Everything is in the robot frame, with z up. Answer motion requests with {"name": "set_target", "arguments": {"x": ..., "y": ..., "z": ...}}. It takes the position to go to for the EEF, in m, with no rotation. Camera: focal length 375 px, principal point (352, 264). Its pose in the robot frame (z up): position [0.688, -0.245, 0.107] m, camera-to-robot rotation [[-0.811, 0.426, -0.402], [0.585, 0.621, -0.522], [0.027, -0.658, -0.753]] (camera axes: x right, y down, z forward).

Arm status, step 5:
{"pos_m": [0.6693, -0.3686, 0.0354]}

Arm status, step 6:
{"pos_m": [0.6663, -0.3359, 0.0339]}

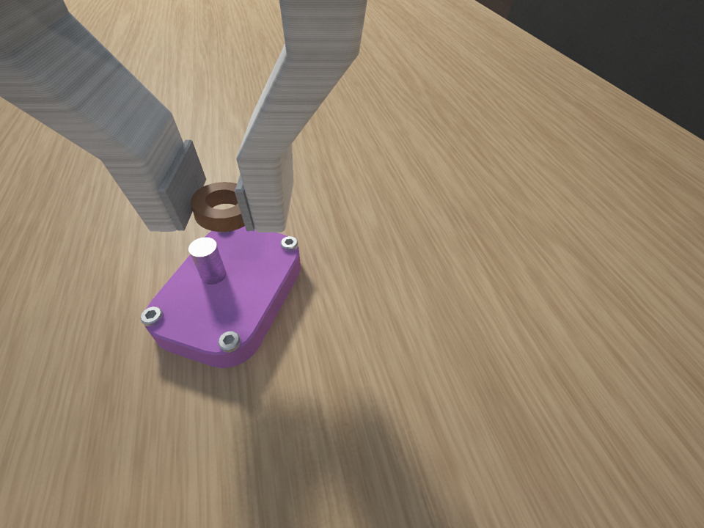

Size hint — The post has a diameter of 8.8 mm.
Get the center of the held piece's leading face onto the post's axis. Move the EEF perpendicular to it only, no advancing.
{"name": "set_target", "arguments": {"x": 0.6748, "y": -0.3433, "z": 0.0339}}

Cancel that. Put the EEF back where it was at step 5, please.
{"name": "set_target", "arguments": {"x": 0.6693, "y": -0.3686, "z": 0.0354}}

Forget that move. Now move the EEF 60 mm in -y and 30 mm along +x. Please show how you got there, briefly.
Now at [0.6663, -0.3359, 0.0339]
Move by [0.0300, -0.0600, 0.0000]
x: 0.6663 + 0.0300 = 0.6963
y: -0.3359 - 0.0600 = -0.3959
z: 0.0339 + 0.0000 = 0.0339
=> {"name": "set_target", "arguments": {"x": 0.6963, "y": -0.3959, "z": 0.0339}}
